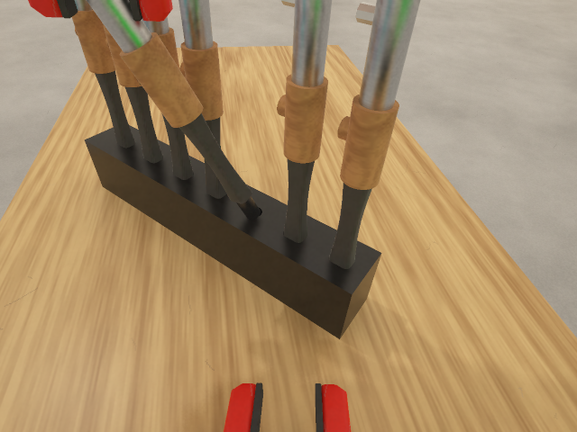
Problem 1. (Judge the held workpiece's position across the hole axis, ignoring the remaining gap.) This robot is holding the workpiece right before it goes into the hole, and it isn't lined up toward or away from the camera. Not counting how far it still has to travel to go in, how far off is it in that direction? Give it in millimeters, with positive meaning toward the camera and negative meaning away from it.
+2.7 mm

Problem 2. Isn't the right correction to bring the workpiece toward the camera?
No

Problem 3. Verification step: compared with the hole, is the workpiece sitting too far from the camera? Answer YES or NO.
NO

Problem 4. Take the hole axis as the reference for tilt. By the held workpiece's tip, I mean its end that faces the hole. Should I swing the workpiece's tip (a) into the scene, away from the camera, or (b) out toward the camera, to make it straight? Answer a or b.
b

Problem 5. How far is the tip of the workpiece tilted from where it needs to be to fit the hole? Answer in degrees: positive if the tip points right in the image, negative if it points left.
+24.2°

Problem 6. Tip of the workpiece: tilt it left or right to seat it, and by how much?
Left by 24.2°
